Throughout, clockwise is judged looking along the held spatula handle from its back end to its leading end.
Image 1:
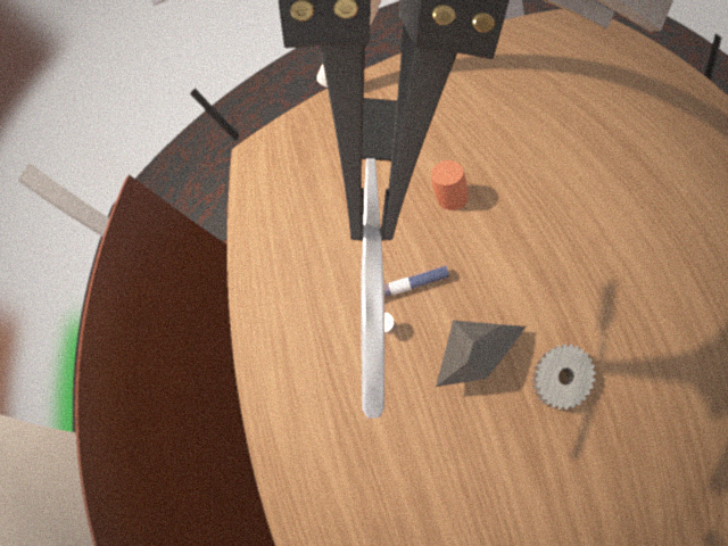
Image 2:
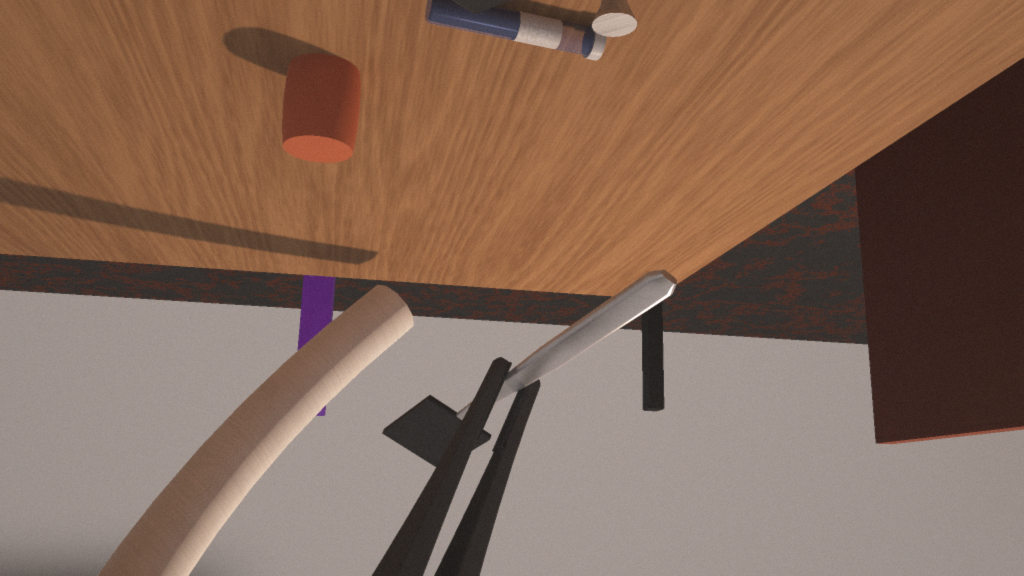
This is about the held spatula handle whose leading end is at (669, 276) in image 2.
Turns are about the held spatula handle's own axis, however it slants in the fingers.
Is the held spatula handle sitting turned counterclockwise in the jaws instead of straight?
Yes
